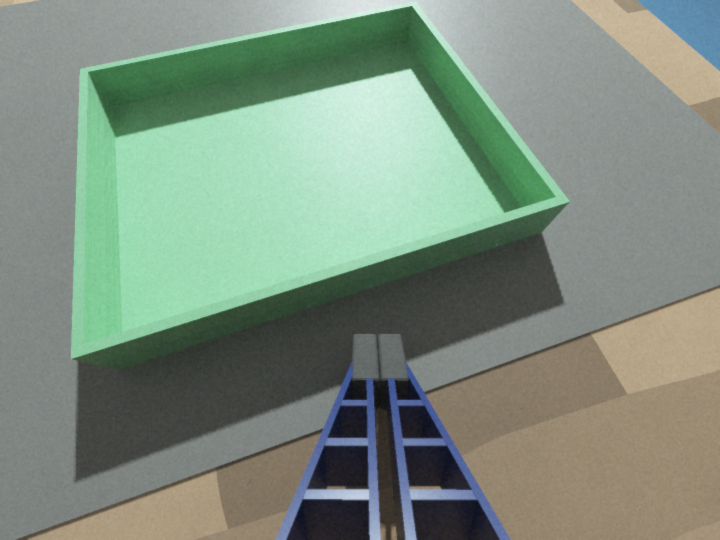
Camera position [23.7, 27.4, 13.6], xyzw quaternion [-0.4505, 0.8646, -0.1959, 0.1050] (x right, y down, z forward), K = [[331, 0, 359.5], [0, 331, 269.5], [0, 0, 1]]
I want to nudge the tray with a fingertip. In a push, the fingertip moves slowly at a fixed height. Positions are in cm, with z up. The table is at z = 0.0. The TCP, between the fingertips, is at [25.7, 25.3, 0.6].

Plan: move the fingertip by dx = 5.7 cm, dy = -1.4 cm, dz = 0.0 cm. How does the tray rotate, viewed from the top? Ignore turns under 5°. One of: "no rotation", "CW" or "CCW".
no rotation
